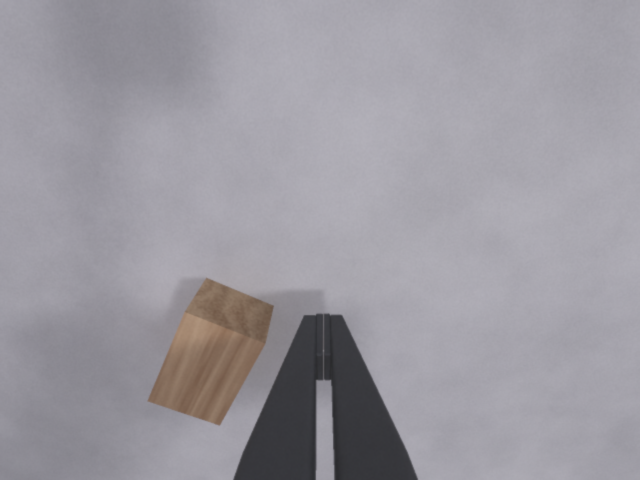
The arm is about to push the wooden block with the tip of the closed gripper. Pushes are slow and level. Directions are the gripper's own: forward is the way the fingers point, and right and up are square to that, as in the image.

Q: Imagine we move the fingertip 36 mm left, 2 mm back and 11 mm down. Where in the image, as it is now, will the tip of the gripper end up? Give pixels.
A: (233, 350)

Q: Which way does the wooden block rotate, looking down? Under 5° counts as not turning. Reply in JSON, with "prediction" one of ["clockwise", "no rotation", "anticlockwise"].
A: {"prediction": "anticlockwise"}
